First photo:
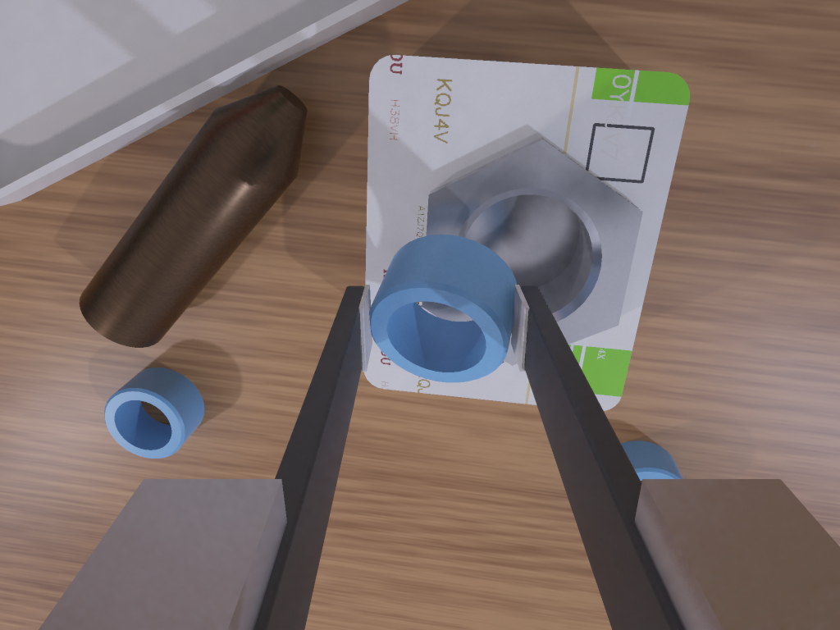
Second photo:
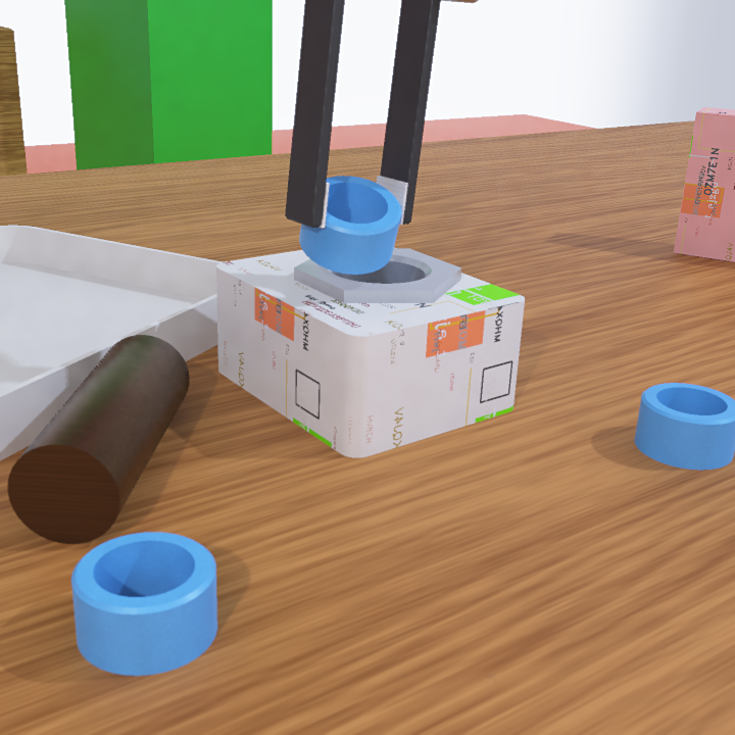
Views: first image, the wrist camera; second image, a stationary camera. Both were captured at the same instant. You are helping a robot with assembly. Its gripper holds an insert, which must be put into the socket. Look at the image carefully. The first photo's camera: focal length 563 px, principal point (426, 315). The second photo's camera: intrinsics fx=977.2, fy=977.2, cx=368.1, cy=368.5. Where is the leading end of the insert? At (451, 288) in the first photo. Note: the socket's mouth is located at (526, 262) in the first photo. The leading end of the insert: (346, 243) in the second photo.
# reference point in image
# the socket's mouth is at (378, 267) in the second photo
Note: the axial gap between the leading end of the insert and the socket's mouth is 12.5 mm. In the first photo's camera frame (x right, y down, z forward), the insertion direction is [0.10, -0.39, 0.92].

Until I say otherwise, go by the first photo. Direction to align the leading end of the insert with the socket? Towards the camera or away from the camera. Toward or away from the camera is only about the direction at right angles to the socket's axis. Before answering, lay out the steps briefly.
The first photo: leading end at (451, 288), socket at (526, 262)
The second photo: leading end at (346, 243), socket at (378, 267)
Let g be the gap along the axis, d the offset away from the first photo's camera, and s the offset to the right in the first photo
s ≈ -18.9 mm
In the first photo it looks 2.5 mm out along the axis: 0.31 g + 0.93 d + 0.19 s = 2.5
In the second photo it looks 7.7 mm out along the axis: 0.96 g - 0.2 d + 0.2 s = 7.7
Solving: g = 12.5 mm, d = 2.4 mm
=> towards

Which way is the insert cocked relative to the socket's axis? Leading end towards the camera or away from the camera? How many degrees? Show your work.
Leading end at (451, 288)
10 mm back along its center line: (442, 316)
If it were straight, that would be at (449, 303)
The difference has a component of 14.4 px away from the camera
At about 3.98 px/mm, that's 14.4 / 3.98 = 3.6 mm
Its back end leans asin(3.6 / 10) = 21° that way, so its leading end points towards the camera
=> towards, 21 deg

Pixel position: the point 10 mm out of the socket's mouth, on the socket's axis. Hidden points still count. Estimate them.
(528, 274)

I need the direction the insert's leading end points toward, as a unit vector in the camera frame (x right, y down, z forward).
[0.24, -0.69, 0.68]

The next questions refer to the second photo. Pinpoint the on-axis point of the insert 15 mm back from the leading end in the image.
(353, 208)

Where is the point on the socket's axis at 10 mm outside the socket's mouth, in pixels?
(380, 241)

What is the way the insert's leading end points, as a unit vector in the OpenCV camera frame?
[-0.17, 0.70, 0.69]

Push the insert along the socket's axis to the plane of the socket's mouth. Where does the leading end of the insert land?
(345, 278)

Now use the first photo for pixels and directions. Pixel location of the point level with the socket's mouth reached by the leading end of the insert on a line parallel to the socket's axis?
(454, 272)
